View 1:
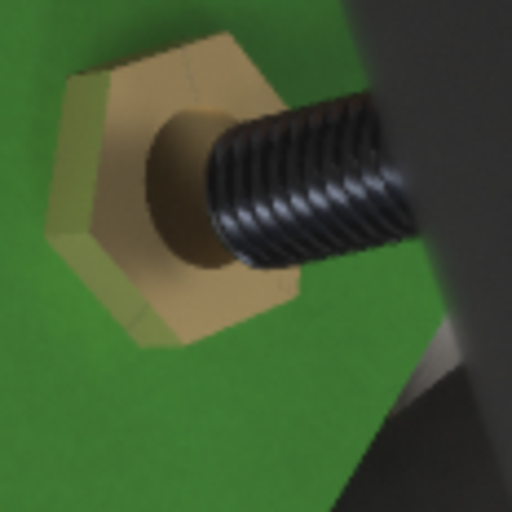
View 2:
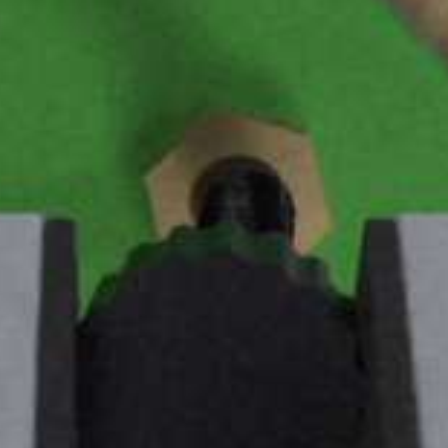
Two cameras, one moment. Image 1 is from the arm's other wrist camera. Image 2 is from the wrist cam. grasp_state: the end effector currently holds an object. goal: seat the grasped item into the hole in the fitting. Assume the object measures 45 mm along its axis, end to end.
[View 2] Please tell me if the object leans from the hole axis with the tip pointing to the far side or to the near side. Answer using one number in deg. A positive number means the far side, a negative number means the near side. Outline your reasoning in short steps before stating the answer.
If it were straight, the object would be seen about 16° from end-on
It's seen about 15° from end-on
Its back end leans 16 - 15 = 1° to the near side, so its tip points to the far side
Final answer: 1
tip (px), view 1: [255, 197]
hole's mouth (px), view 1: [207, 187]
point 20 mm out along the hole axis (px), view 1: [493, 159]
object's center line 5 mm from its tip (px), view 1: [324, 180]
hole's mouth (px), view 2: [238, 203]
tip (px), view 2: [249, 210]
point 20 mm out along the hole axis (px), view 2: [251, 271]
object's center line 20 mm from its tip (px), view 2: [236, 278]
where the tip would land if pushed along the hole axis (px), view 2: [247, 200]
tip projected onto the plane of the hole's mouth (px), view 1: [211, 201]
